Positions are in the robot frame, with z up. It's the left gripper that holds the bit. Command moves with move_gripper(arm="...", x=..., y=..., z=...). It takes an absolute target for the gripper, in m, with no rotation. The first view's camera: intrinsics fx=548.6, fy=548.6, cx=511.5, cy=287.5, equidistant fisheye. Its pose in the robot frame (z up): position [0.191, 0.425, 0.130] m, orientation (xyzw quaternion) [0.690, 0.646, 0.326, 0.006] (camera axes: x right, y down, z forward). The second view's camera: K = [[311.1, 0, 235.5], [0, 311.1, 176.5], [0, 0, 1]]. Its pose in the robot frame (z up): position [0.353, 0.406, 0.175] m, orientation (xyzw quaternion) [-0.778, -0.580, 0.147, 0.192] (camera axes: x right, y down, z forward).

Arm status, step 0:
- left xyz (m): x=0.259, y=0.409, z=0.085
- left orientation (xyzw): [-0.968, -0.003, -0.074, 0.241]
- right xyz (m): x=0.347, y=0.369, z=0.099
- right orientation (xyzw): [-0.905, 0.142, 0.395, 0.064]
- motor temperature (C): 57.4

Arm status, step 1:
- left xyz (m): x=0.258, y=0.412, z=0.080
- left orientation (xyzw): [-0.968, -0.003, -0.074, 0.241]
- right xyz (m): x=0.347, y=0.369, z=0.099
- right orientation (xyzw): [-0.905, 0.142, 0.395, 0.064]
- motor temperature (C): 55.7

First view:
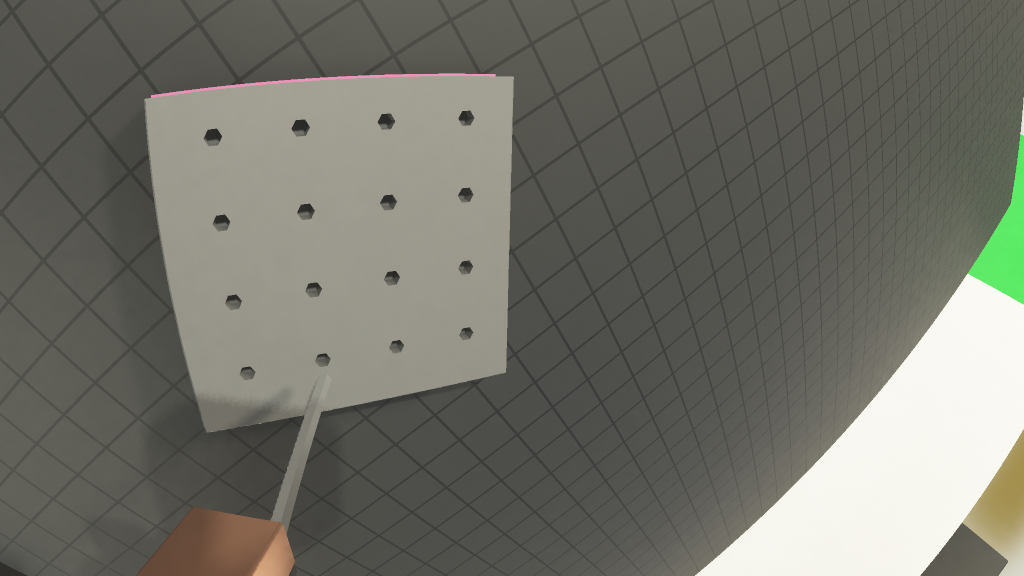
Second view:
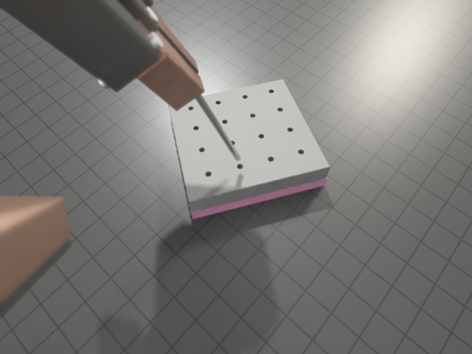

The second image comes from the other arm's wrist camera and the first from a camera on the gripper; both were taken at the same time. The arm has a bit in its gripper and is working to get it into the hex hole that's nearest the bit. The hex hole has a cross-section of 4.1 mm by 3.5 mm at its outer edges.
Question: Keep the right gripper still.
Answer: move_gripper(arm="right", x=0.347, y=0.369, z=0.099)
